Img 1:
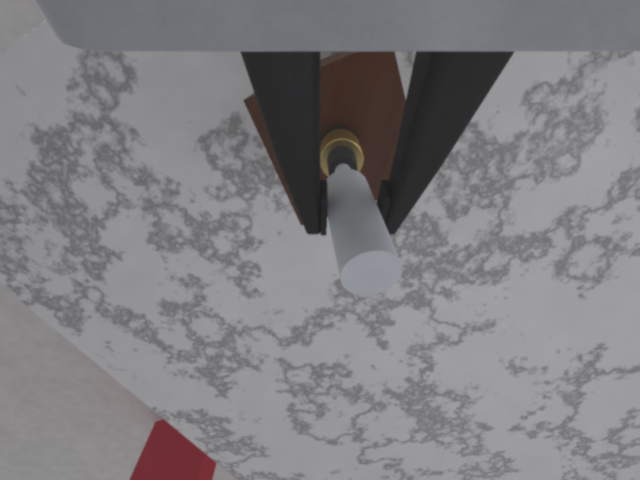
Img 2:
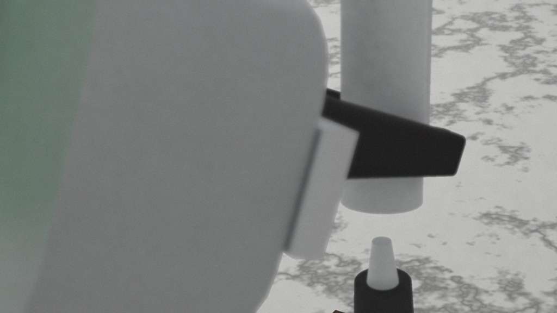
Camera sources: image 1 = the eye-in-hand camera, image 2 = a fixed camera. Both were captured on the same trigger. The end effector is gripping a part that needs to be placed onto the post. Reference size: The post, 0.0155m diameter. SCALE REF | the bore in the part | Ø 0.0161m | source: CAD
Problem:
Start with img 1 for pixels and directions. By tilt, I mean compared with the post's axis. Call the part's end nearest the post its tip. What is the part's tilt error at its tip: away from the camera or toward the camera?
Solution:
The tip is off by 9° toward the camera.
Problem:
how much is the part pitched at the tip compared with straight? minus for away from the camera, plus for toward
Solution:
+9°
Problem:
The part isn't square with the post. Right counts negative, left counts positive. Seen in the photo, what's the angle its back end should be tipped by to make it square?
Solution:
5°
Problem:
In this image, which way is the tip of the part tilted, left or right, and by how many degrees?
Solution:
Left, 5 degrees
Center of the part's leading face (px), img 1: (345, 189)
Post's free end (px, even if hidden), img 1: (344, 179)
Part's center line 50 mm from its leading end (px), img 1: (371, 273)
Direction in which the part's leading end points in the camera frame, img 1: [-0.10, -0.63, 0.77]
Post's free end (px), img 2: (381, 241)
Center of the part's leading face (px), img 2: (381, 202)
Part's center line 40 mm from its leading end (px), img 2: (383, 30)
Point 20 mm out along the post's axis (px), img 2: (379, 165)
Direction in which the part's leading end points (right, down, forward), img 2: [0.01, 0.97, 0.24]
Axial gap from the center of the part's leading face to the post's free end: 10.5 mm
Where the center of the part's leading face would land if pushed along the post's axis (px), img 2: (382, 241)
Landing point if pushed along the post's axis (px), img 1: (344, 180)
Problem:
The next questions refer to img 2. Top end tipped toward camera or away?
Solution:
away
